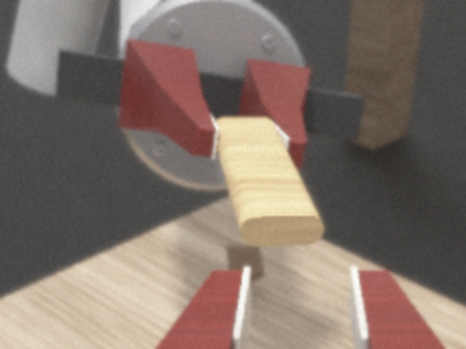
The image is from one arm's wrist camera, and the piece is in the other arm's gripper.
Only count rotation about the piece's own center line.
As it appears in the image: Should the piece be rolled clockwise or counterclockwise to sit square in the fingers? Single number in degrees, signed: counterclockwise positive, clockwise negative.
-8

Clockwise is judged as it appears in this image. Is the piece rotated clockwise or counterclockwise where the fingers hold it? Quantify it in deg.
Counterclockwise, 8 deg
